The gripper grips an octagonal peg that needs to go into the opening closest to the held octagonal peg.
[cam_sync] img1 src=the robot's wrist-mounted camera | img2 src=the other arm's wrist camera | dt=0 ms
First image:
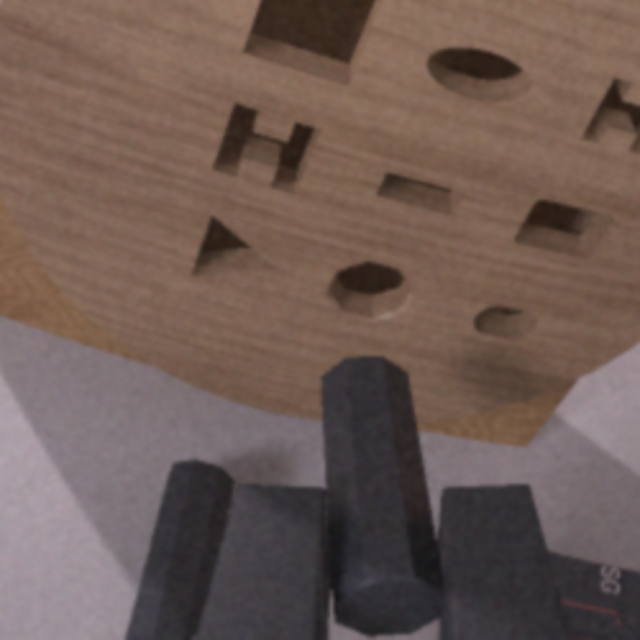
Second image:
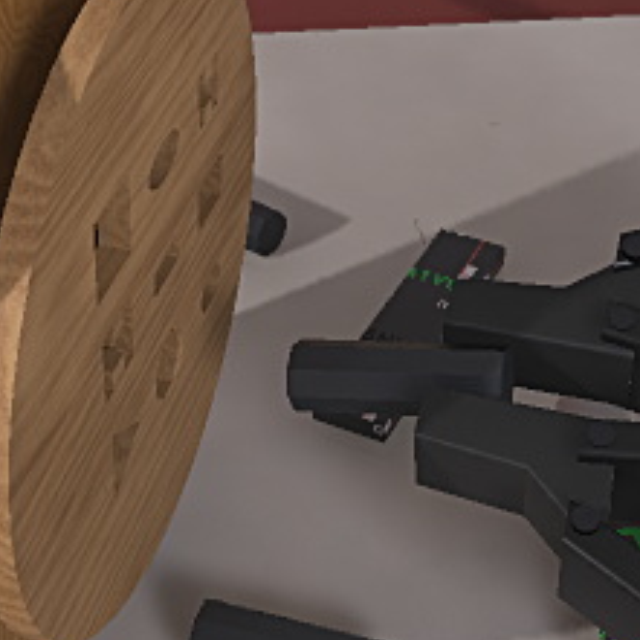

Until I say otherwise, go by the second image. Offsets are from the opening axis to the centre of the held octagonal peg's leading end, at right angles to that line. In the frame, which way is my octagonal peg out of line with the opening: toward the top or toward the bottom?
top
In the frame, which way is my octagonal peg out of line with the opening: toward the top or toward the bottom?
top
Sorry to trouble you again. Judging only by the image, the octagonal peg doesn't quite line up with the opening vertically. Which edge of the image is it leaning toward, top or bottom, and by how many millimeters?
Top, 2 mm
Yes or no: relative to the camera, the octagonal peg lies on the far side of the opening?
No
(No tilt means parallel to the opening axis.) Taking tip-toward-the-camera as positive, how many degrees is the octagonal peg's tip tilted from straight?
-5 degrees
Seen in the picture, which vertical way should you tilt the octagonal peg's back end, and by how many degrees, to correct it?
Down, 8°
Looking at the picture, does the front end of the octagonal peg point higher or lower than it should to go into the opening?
lower
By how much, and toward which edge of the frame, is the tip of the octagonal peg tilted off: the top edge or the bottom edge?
8° toward the bottom edge
